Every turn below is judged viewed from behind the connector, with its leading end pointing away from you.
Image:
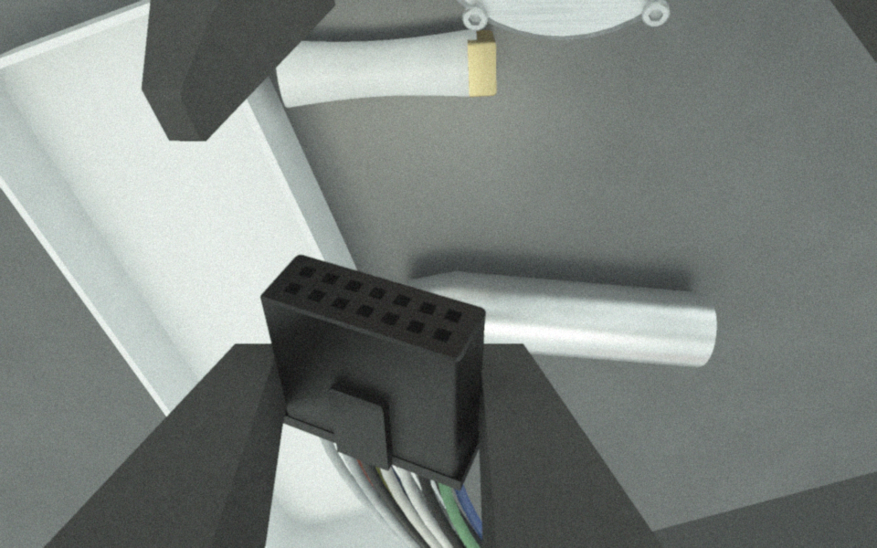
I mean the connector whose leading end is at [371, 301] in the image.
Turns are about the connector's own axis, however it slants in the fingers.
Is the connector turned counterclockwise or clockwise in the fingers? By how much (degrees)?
counterclockwise, 23°
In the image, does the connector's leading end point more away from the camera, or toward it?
toward
